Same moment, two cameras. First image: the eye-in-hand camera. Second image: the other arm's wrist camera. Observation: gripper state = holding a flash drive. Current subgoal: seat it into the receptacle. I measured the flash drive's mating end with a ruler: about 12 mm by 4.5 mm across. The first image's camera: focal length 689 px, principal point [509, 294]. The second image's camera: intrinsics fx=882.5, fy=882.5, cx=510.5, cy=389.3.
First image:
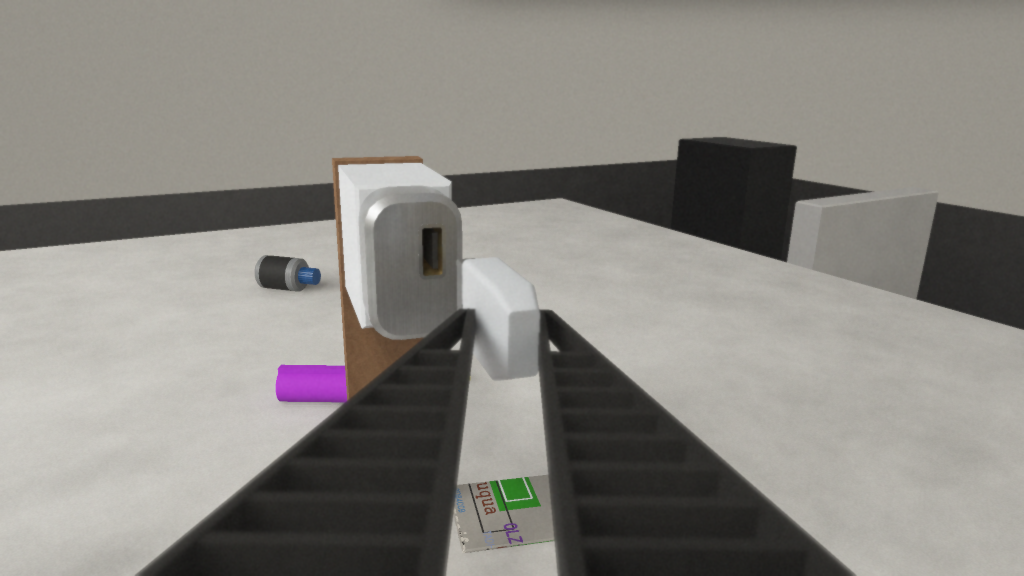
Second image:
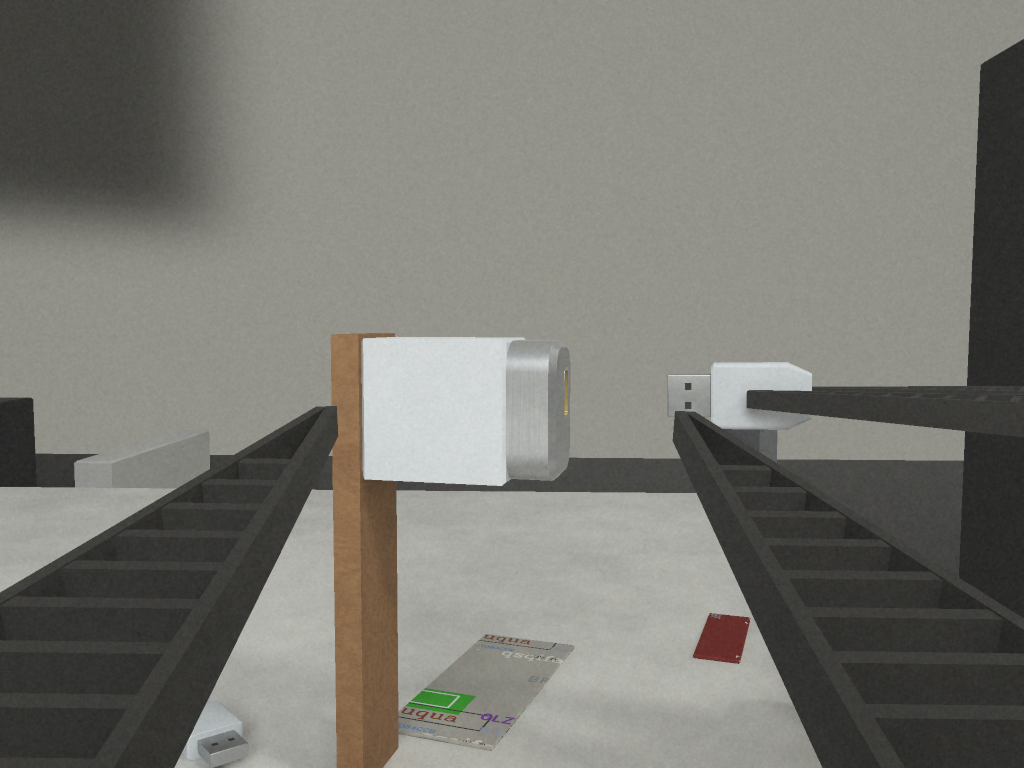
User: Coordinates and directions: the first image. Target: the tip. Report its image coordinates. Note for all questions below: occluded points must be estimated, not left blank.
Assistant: [466, 284]

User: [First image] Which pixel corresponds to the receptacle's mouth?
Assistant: [432, 251]

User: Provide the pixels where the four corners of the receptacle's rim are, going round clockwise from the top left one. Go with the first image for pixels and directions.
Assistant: [421, 228], [441, 227], [442, 274], [422, 276]

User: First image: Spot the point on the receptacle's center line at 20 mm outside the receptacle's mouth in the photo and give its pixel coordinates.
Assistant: [451, 272]

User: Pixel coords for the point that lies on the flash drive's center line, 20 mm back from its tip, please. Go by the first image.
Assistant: [492, 311]

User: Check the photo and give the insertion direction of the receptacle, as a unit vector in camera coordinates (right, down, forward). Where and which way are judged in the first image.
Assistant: [-0.33, -0.30, 0.90]

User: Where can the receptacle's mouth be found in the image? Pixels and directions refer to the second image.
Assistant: [566, 392]

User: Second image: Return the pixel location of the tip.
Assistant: [668, 395]

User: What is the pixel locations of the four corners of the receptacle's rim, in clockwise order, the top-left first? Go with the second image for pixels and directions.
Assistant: [564, 370], [568, 369], [567, 413], [564, 415]

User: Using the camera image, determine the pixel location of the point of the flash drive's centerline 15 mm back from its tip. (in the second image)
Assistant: [722, 395]

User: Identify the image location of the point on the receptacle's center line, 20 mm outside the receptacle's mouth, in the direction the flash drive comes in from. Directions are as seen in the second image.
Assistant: [635, 393]

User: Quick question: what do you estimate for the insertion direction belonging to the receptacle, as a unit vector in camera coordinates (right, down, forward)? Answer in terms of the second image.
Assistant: [-0.97, -0.02, 0.24]

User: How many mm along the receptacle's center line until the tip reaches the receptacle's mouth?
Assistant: 29 mm

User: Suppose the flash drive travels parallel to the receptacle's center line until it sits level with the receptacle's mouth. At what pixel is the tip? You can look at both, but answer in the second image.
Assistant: [566, 393]

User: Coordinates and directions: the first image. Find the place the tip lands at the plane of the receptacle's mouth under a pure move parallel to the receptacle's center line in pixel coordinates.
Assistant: [436, 252]

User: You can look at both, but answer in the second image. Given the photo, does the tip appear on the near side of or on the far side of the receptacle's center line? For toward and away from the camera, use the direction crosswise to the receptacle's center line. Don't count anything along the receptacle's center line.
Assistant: far side

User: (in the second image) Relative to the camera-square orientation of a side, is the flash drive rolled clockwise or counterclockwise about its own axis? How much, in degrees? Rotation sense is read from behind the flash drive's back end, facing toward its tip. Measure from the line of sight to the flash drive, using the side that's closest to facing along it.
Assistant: counterclockwise, 5 degrees

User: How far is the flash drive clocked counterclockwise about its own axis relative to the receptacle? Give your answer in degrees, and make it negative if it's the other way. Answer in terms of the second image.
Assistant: 0

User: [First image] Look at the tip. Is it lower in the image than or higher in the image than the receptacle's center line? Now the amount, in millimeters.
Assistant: 0 mm

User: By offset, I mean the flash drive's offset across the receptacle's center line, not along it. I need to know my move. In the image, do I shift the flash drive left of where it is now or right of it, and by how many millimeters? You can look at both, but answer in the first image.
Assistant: Left of it, 1 mm

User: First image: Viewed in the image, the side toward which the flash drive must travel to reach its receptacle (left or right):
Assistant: Left
